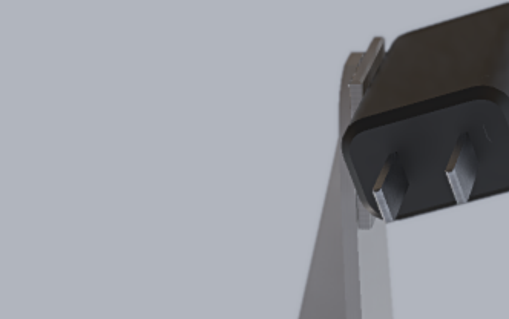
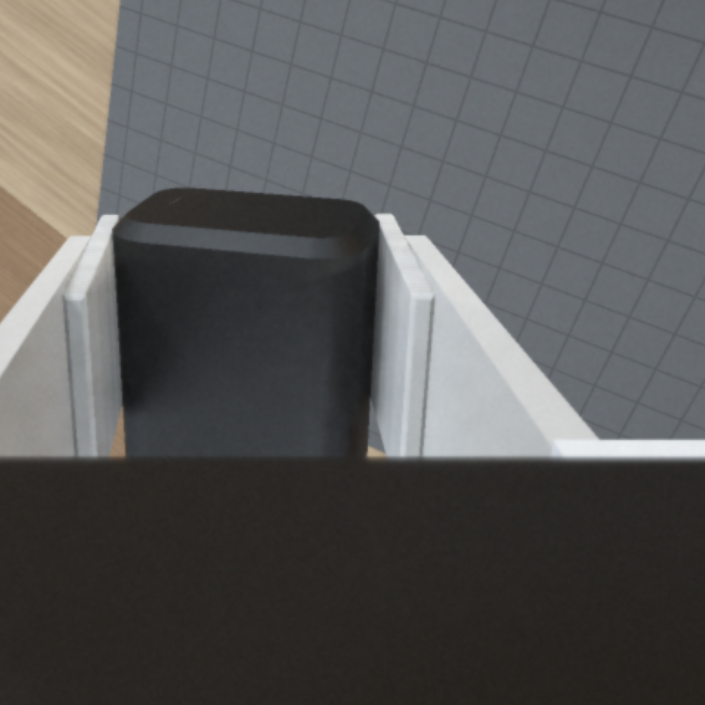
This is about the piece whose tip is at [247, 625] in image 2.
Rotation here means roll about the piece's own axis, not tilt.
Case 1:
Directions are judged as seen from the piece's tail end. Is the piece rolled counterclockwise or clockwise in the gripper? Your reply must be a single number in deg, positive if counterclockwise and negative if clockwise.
-17

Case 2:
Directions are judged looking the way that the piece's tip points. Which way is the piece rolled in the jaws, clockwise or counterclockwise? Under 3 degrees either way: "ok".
clockwise

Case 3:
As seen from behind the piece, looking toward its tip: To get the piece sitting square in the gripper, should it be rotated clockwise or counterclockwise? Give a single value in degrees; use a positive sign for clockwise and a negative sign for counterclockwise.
-17
